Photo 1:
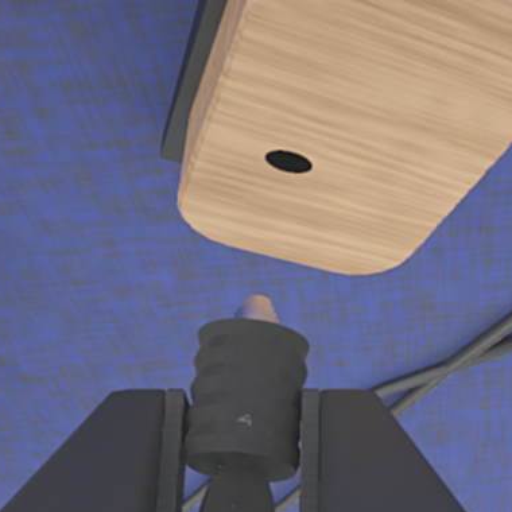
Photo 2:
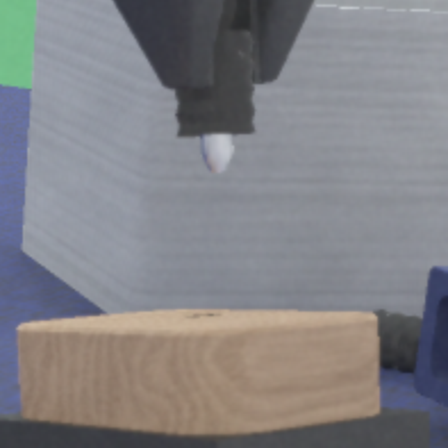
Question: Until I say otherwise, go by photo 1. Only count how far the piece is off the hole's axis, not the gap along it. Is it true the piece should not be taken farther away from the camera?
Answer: No
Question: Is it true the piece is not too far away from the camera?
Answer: Yes
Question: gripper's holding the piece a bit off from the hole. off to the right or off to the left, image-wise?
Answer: to the left
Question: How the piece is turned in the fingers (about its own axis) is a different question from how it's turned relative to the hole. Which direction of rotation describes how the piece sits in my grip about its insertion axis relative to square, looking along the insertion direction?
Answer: Clockwise
